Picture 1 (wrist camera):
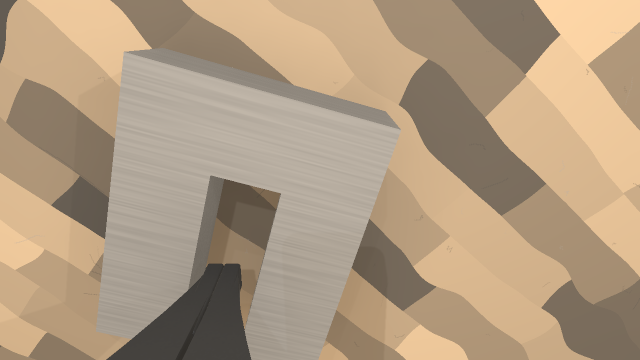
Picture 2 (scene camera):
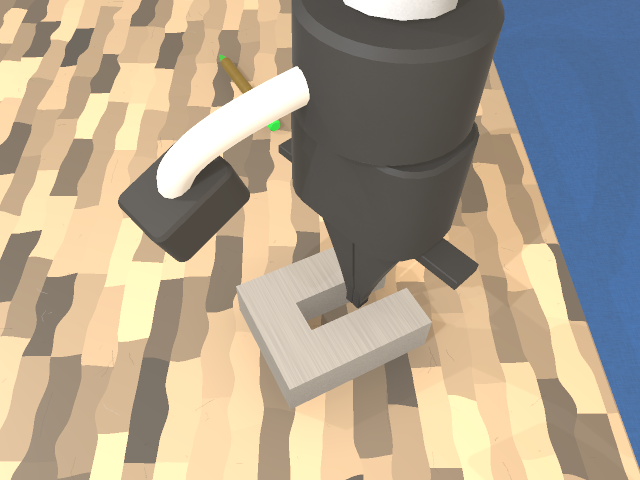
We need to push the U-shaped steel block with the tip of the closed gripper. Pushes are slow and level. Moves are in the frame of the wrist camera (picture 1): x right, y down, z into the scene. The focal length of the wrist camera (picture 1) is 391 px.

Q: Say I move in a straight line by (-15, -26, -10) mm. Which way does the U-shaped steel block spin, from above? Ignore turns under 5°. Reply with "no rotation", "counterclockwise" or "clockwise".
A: clockwise
